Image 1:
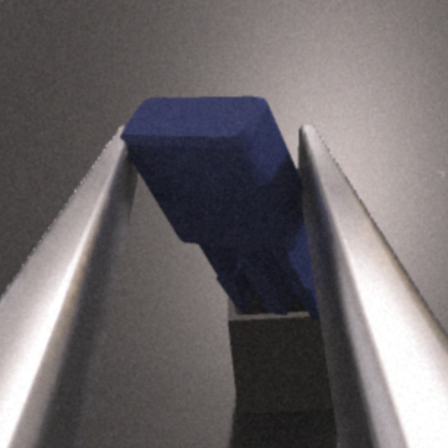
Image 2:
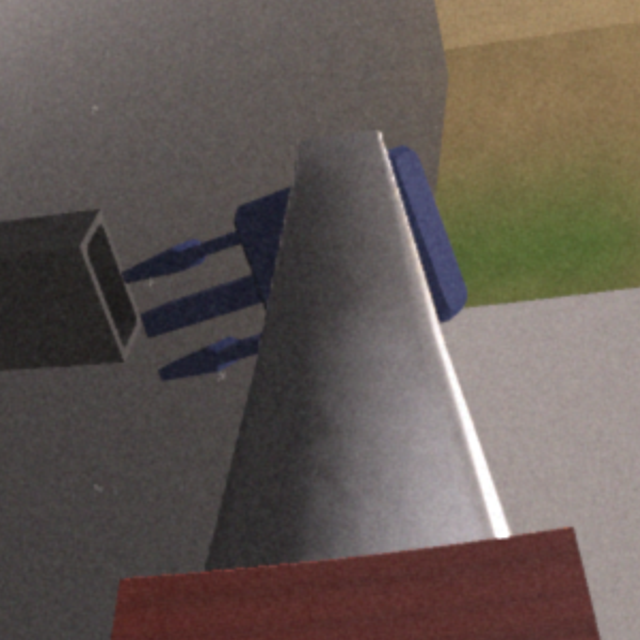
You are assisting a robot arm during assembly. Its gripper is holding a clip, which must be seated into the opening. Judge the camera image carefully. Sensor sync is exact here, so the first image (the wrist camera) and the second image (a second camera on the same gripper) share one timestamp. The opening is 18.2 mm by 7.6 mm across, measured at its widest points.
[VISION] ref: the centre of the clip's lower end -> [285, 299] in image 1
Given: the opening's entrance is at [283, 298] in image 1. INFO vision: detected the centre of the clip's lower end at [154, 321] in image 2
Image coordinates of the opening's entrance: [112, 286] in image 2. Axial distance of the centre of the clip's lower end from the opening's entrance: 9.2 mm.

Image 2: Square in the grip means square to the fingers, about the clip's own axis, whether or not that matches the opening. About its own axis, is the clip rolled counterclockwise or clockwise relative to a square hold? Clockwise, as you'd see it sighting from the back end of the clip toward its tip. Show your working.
Across its tip, its midline runs from [135, 266] to [175, 374]
Square in the fingers, that would run from [123, 277] to [185, 363]
So it's rolled about 25° clockwise
=> Clockwise
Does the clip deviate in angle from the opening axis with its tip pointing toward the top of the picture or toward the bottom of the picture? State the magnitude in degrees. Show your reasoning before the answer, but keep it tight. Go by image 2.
Tip at [154, 321]
30 mm back along its center line: [343, 259]
If it were straight, that would be at [369, 299]
The difference has a component of 43.0 px toward the top of the picture
At about 7.86 px/mm, that's 43.0 / 7.86 = 5.5 mm
Its back end leans asin(5.5 / 30) = 11° that way, so its tip points toward the bottom of the picture
=> 11° down
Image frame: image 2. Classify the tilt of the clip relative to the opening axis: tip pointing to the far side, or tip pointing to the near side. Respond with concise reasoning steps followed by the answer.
If it were straight, the clip would be seen about 68° from end-on
It's seen about 55° from end-on
Its back end leans 68 - 55 = 13° to the near side, so its tip points to the far side
=> Far side
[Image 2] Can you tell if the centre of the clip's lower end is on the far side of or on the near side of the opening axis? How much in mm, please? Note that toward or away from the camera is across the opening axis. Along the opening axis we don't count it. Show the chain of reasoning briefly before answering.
Image 2: tip at [154, 321], opening at [112, 286]
Image 1: tip at [285, 299], opening at [283, 298]
Let g be the gap along the axis, d the offset away from image 2's camera, and s the offset downward in image 2
s ≈ 5.5 mm
In image 2 it looks 5.3 mm out along the axis: 0.91 g + 0.41 d - 0.01 s = 5.3
In image 1 it looks 0.4 mm across the axis (right is positive): 0.56 d + 0.83 s = 0.4
Solving: g = 9.2 mm, d = -7.4 mm
=> 7.4 mm to the near side
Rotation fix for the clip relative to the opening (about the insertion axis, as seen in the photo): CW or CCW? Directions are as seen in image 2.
CCW
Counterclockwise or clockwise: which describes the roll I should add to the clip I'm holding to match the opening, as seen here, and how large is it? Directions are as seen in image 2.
Counterclockwise, 25°.
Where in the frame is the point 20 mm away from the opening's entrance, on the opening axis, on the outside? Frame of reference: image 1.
[279, 217]
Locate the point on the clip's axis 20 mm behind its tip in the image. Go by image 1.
[245, 224]
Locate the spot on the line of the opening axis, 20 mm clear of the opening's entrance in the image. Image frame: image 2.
[242, 272]
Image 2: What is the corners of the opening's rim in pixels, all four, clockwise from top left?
[101, 220], [138, 320], [124, 351], [85, 248]
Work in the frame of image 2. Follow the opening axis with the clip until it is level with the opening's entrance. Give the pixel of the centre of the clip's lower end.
[94, 326]
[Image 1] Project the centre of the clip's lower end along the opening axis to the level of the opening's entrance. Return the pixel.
[287, 335]
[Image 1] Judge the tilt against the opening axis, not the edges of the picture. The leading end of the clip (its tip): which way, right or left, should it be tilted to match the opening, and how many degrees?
Left, 16°
